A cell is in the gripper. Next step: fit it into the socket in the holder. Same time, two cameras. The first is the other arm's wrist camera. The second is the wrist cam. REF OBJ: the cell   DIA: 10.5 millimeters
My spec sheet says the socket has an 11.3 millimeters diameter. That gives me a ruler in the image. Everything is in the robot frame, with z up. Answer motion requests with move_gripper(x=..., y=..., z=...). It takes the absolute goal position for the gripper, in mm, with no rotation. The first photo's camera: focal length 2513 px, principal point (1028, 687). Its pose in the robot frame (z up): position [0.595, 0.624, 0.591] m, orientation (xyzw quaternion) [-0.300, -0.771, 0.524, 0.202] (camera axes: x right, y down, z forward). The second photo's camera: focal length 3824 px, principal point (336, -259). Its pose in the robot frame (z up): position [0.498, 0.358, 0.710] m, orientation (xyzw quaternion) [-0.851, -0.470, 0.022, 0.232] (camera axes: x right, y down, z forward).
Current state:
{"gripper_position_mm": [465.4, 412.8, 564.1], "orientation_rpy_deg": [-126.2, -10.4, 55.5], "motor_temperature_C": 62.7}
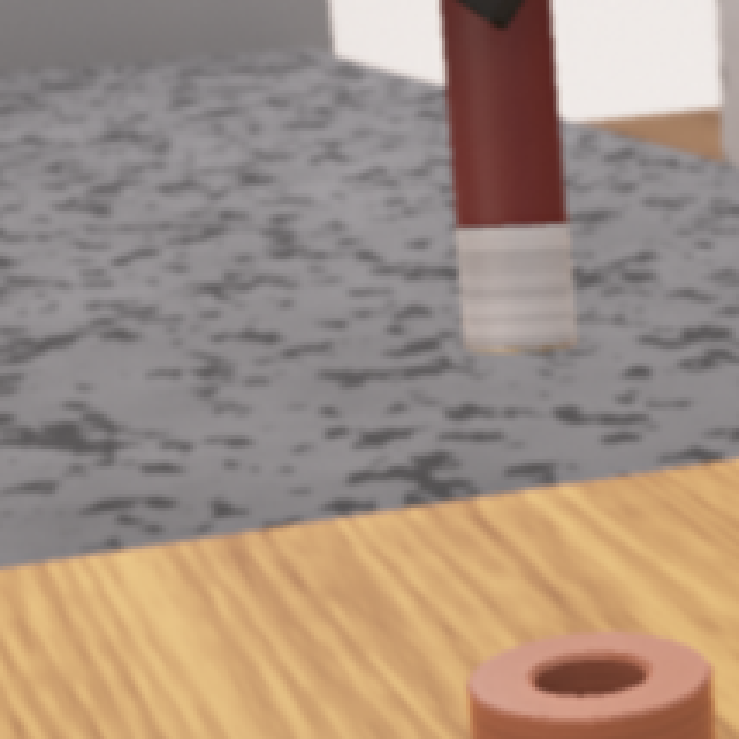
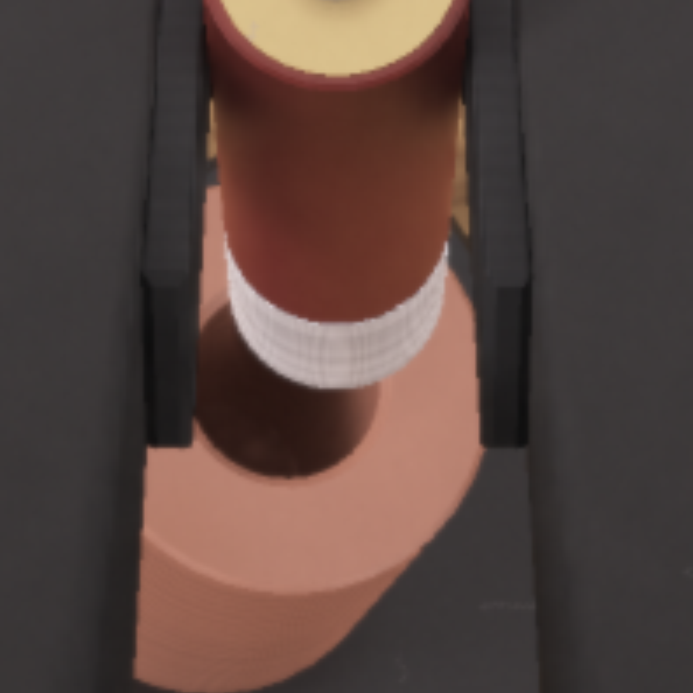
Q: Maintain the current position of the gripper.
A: move_gripper(x=465.4, y=412.8, z=564.1)
